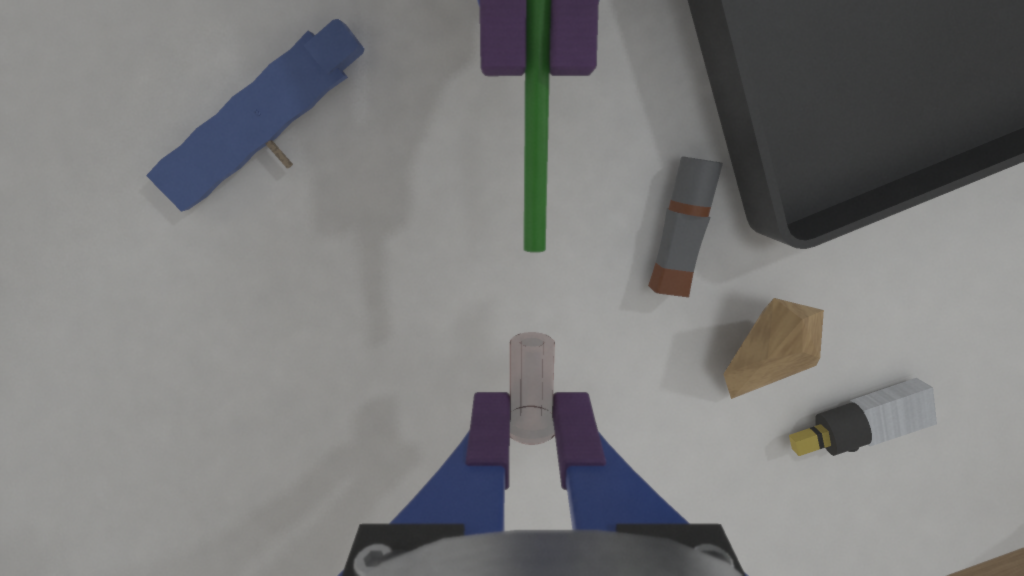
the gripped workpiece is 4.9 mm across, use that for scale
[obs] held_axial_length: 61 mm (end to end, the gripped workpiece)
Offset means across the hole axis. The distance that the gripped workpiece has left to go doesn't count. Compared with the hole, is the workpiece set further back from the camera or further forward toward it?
Further back
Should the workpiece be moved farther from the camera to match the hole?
No
